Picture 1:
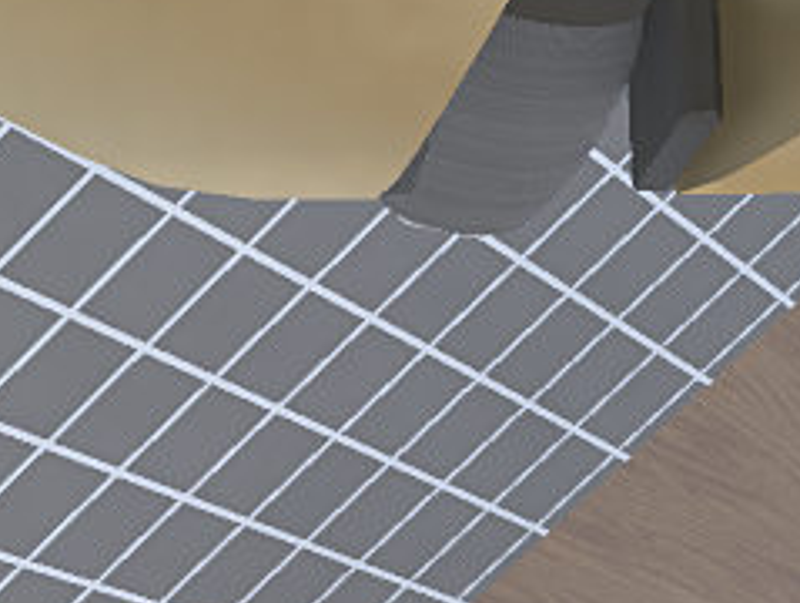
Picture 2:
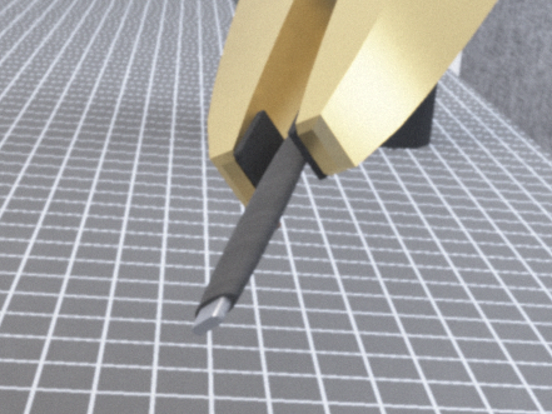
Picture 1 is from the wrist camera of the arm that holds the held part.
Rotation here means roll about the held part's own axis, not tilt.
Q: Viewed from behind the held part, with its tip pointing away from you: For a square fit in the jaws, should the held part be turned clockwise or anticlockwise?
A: anticlockwise
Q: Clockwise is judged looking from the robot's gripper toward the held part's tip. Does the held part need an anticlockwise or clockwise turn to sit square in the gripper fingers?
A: anticlockwise
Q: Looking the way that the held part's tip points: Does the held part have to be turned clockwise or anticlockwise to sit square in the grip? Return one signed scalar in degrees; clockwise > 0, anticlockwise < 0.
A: -11
